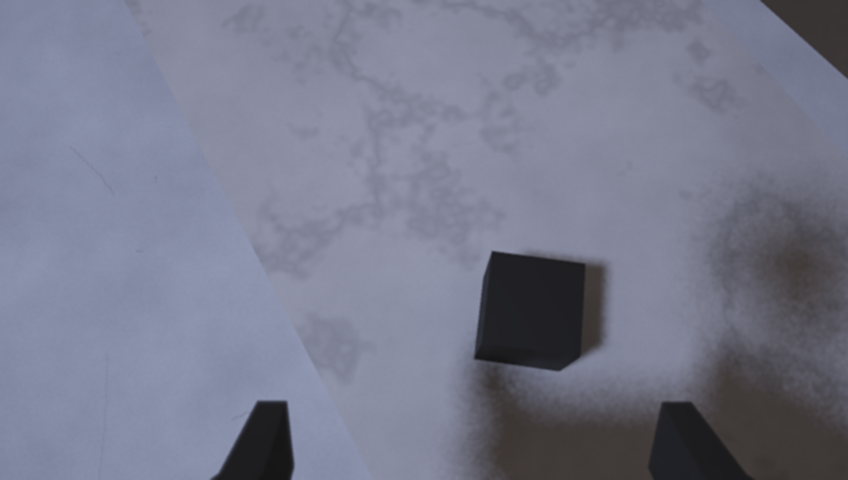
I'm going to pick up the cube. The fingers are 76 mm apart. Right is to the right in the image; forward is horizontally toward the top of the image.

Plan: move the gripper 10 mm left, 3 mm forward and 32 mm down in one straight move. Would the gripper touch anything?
No

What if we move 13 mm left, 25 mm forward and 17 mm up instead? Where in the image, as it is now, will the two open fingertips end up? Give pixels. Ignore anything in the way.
(218, 298) and (604, 299)

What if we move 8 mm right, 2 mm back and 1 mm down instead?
(330, 444) and (693, 445)

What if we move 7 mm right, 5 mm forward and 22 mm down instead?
(340, 417) and (649, 418)

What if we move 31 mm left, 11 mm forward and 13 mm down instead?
(172, 387) and (496, 388)

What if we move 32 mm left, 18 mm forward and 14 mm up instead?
(121, 335) and (505, 336)

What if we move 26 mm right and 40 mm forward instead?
(418, 255) and (745, 256)

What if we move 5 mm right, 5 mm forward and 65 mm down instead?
(351, 427) and (595, 428)

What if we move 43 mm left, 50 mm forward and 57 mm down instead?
(205, 283) and (439, 284)
